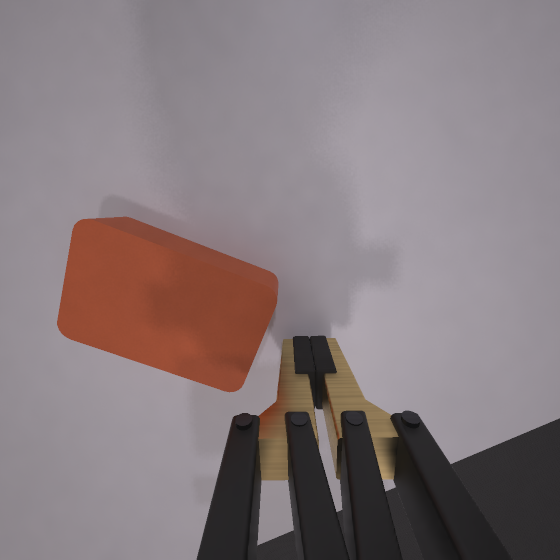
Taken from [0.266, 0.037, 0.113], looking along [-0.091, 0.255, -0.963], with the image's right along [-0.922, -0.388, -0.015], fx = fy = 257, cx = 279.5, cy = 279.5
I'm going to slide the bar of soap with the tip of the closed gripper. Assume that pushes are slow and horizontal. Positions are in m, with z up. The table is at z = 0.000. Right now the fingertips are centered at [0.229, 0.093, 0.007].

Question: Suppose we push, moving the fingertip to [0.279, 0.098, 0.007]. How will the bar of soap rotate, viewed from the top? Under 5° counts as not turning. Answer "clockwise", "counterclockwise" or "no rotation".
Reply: clockwise

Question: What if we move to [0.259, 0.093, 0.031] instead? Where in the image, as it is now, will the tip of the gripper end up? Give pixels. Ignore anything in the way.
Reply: [242, 359]

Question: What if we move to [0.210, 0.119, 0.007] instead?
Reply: [322, 409]
